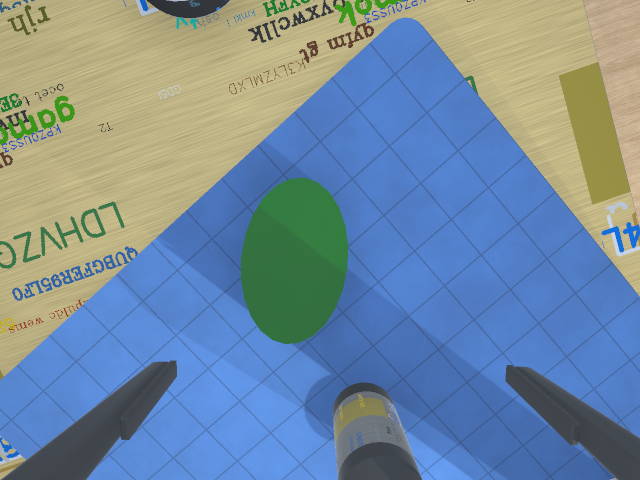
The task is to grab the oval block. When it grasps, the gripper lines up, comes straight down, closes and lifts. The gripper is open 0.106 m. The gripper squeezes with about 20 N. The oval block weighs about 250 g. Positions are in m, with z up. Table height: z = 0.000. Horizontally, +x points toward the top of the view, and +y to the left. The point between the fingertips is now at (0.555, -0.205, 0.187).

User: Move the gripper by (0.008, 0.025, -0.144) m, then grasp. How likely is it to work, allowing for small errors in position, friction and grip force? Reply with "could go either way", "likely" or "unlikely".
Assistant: could go either way
